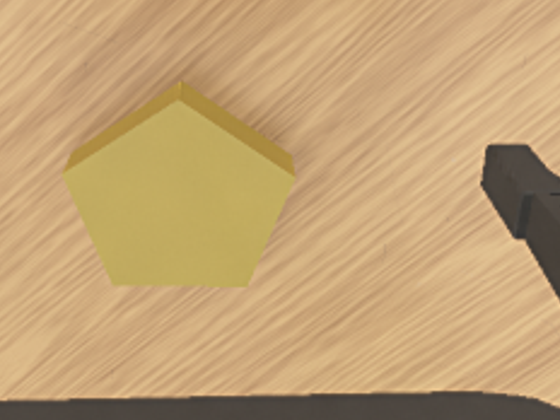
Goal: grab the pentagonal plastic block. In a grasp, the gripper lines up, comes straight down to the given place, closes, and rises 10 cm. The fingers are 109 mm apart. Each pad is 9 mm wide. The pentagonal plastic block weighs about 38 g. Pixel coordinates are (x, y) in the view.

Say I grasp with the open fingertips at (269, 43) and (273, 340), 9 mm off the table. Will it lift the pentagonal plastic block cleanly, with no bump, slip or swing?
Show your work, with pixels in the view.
Way in: clear.
The fingers overlap it by 4 mm from their tips.
They meet a corner or a slope.
That's too steep for friction to hold.
Answer: No
